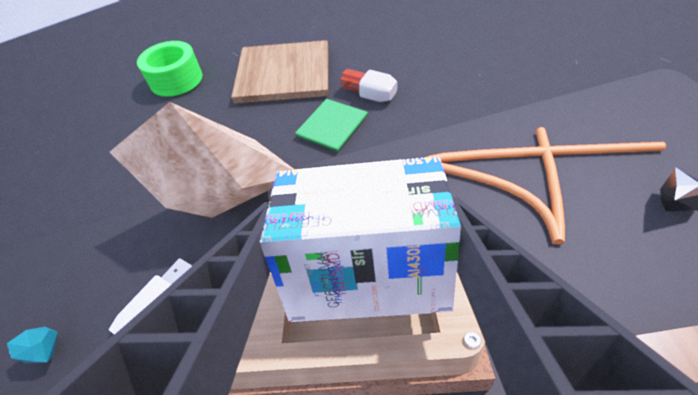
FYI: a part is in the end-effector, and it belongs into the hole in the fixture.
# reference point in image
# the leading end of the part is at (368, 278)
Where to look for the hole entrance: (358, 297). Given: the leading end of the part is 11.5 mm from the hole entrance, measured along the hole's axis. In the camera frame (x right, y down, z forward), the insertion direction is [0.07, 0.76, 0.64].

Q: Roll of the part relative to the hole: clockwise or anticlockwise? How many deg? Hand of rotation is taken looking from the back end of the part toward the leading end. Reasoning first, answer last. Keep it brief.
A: Across its leading end, its midline runs from (296, 283) to (441, 273)
Matched to the hole, that would run from (296, 285) to (441, 271)
So it's rolled about 2° clockwise
Final answer: 2 degrees clockwise

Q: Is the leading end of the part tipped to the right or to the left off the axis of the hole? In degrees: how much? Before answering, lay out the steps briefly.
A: Leading end at (368, 278)
30 mm back along its center line: (360, 220)
If it were straight, that would be at (364, 220)
The difference has a component of 3.7 px to the left
At about 3.03 px/mm, that's 3.7 / 3.03 = 1.2 mm
Its back end leans asin(1.2 / 30) = 2° that way, so its leading end points to the right
Final answer: 2 degrees right

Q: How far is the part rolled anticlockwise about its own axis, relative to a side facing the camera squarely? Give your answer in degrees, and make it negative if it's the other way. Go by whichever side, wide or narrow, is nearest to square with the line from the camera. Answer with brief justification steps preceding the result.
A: Across its leading end, its midline runs from (296, 283) to (441, 273)
Square to the camera, that would run from (296, 288) to (440, 269)
So it's rolled about 4° clockwise
Final answer: -4
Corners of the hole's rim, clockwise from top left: (289, 267), (423, 258), (440, 332), (281, 343)
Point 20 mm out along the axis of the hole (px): (355, 264)
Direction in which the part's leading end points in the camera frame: [0.12, 0.76, 0.63]
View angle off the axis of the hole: 36 degrees
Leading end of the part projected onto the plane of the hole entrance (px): (369, 297)
